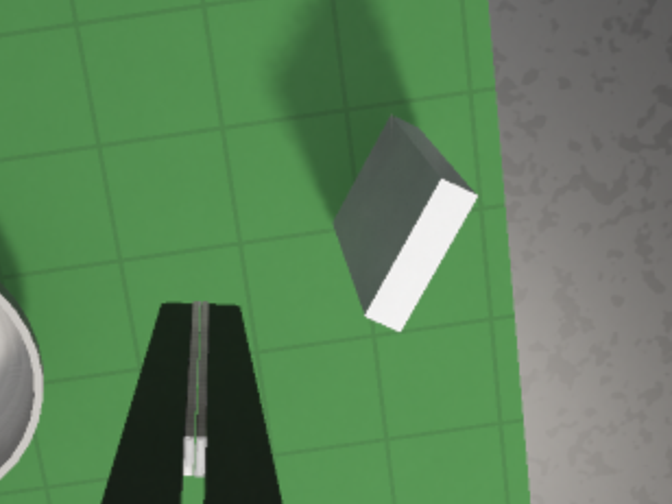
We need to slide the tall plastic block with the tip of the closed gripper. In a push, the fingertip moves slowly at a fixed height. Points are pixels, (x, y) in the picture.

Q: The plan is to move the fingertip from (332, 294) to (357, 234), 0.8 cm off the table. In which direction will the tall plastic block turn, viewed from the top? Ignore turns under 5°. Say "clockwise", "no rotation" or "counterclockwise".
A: no rotation

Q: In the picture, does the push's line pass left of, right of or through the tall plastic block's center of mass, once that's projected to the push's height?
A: Through it

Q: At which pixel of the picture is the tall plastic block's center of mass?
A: (395, 211)

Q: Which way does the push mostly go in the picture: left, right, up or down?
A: up
